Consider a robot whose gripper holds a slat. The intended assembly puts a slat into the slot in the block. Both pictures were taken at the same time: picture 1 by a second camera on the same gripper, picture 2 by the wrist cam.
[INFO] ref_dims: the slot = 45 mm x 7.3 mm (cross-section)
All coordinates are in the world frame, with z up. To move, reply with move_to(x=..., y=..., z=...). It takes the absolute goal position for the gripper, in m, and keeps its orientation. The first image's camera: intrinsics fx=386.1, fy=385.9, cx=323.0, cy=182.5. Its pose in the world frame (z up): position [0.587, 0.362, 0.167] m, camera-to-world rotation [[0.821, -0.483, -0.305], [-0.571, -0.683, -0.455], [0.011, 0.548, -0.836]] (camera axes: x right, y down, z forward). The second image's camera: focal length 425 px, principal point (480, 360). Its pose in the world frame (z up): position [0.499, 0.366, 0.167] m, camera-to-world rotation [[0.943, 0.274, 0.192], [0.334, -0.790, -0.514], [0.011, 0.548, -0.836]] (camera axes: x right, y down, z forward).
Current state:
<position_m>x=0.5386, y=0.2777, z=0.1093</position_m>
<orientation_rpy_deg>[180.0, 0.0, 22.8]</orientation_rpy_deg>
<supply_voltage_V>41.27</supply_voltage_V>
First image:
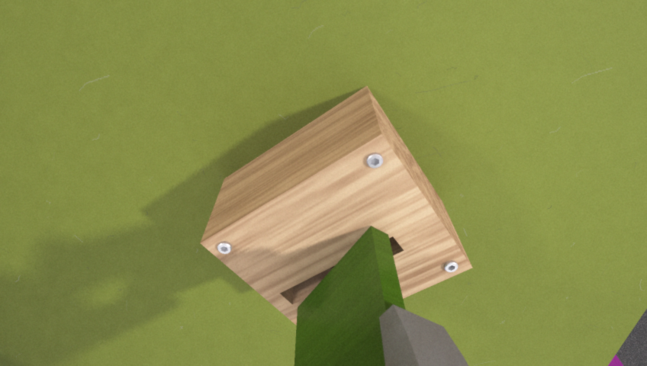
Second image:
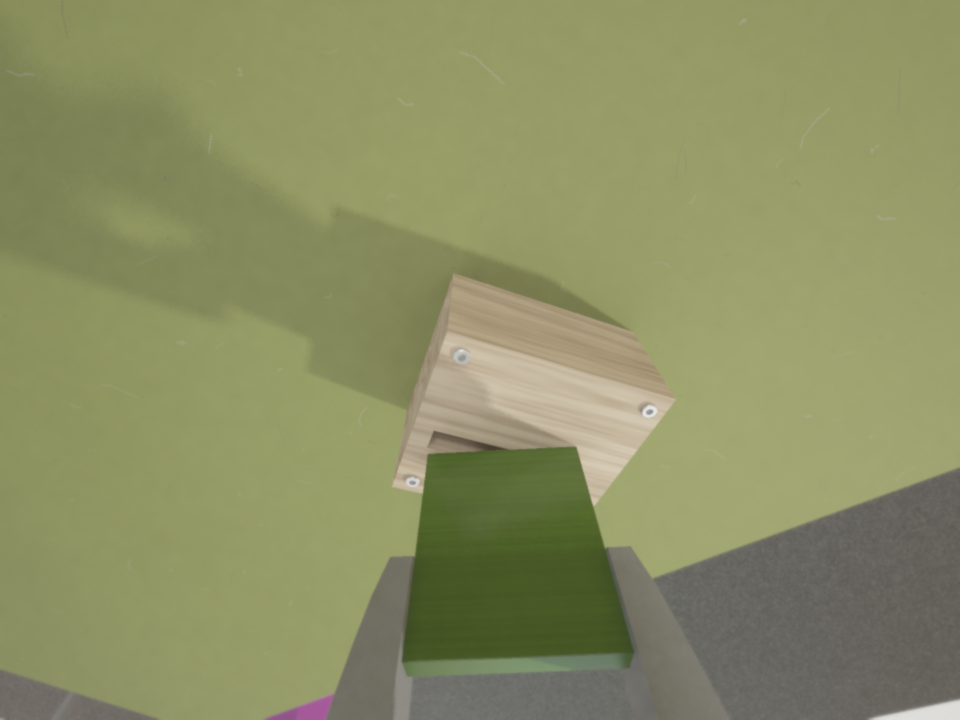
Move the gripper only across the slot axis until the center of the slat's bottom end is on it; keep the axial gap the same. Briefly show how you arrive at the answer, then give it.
Now at x=0.5386, y=0.2777, z=0.1093
Move by x=-0.0001, y=0.0001, z=0.0000
x: 0.5386 - 0.0001 = 0.5385
y: 0.2777 + 0.0001 = 0.2778
z: 0.1093 + 0.0000 = 0.1093
Answer: move_to(x=0.5385, y=0.2778, z=0.1093)
